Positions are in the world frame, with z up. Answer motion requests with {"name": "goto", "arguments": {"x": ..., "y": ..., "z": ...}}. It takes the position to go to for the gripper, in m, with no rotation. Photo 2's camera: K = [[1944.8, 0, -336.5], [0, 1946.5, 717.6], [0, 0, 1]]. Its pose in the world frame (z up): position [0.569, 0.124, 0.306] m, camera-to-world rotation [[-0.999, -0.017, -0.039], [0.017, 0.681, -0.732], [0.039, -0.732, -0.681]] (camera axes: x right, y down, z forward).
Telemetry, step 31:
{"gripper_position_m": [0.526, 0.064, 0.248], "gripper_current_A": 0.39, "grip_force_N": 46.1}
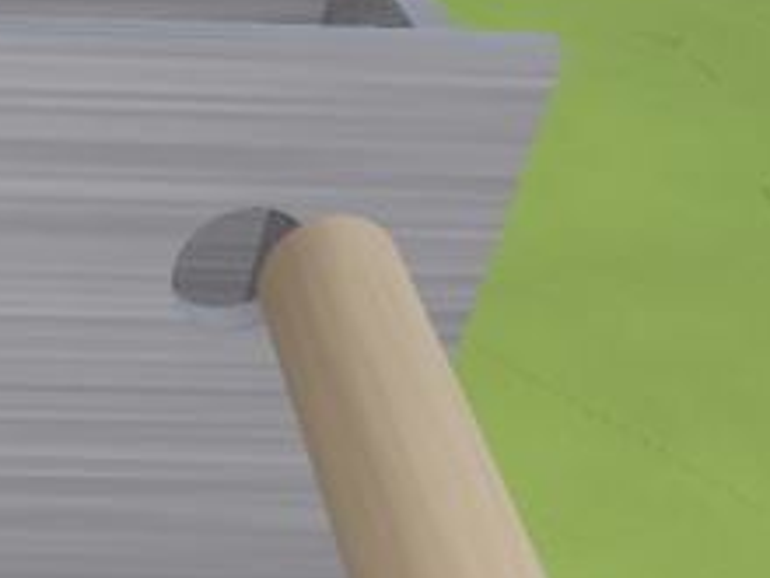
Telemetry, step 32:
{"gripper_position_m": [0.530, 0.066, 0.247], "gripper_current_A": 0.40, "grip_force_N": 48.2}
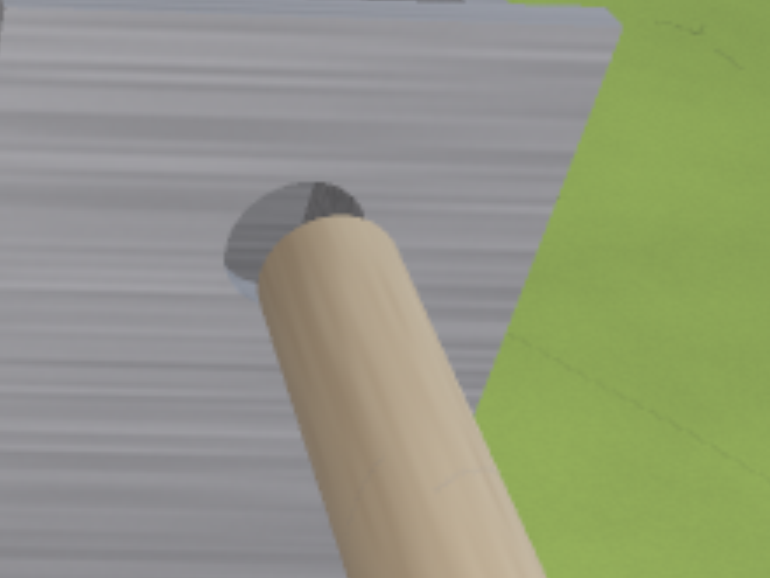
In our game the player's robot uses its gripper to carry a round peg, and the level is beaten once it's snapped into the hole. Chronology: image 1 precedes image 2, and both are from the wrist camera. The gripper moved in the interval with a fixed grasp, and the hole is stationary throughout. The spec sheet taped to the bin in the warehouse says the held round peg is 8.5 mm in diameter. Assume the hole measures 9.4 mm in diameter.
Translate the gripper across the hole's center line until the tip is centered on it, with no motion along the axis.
{"name": "goto", "arguments": {"x": 0.528, "y": 0.066, "z": 0.243}}
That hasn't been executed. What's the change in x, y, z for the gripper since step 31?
[0.004, 0.002, -0.001]
